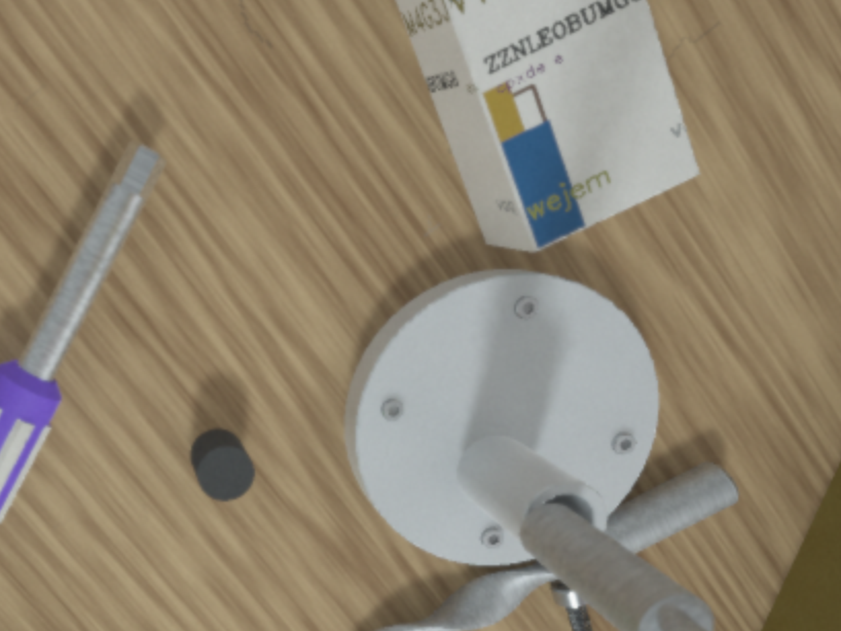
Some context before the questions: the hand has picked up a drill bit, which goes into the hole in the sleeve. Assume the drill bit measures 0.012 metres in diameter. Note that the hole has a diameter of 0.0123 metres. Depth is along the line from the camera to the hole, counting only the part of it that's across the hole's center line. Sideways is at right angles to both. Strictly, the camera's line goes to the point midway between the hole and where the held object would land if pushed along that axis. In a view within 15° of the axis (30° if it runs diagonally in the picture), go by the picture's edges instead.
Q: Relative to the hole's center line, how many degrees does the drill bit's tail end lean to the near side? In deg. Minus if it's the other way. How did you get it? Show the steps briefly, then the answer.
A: If it were straight, the drill bit would be seen about 34° from end-on
It's seen about 33° from end-on
Its tail end leans 34 - 33 = 1° to the near side, so its leading end points to the far side
=> 1

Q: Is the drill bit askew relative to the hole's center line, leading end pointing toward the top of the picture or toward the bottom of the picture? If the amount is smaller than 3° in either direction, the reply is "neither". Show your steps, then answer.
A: Leading end at [546, 529]
30 mm back along its center line: [627, 591]
If it were straight, that would be at [629, 593]
The difference has a component of 0.2 px toward the top of the picture
At about 5.91 px/mm, that's 0.2 / 5.91 = 0.0 mm
Its tail end leans asin(0.0 / 30) = 0° that way
=> neither

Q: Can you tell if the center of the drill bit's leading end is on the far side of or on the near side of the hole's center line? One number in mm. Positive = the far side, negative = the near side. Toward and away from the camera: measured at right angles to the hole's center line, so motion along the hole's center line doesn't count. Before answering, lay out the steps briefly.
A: Leading end at [546, 529], hole at [564, 522]
Gap along the axis ≈ 1.3 mm
Pushed straight in, it lands at [543, 526]
Its miss has a component of 13.1 px to the near side
Scale that way ≈ 4.4 px/mm
Offset = 13.1 / 4.4 = 3.0 mm
=> -3.0
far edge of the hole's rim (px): [586, 538]
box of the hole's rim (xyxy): [535, 494, 594, 549]
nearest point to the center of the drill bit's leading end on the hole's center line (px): [568, 524]
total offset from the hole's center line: 4.4 mm
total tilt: 1°
